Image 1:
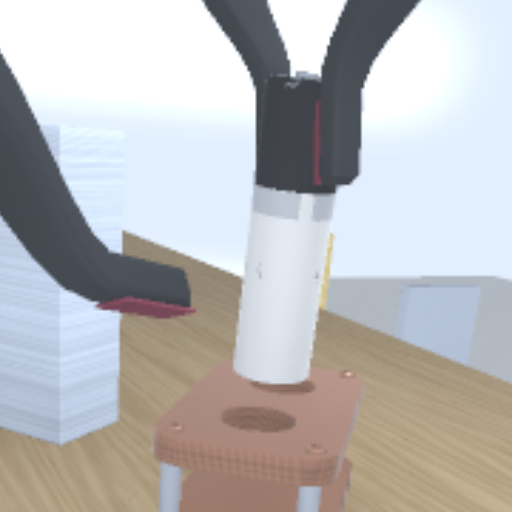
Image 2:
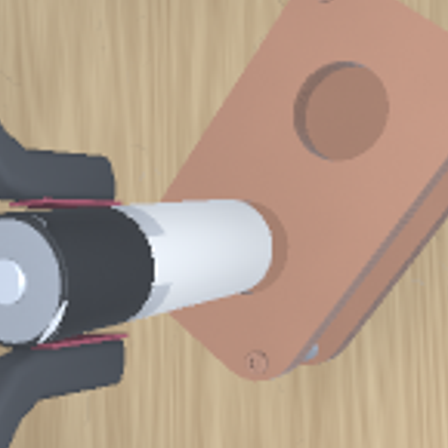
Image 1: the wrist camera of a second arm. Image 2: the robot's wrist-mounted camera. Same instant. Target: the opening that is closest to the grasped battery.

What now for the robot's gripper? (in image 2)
Tilt the grasped battery's tail end 3.6° up in the image, pivoting on its leading end. Shift the grasped battery 2 mm away from the camera. Then push it straight in.
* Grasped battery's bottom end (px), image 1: x=270, y=372
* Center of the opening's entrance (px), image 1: x=257, y=418
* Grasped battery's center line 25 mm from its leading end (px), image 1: x=284, y=269
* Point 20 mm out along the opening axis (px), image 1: x=265, y=339
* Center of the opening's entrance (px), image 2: x=244, y=247
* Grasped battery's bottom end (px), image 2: x=229, y=246
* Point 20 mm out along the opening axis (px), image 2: x=197, y=248
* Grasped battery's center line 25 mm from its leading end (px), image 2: x=163, y=256
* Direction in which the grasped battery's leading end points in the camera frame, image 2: [0.52, -0.08, 0.85]
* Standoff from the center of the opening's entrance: 12 mm
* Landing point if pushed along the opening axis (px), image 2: x=255, y=245
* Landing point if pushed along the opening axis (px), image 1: x=266, y=417

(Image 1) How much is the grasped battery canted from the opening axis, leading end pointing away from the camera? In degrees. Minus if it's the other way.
3.0
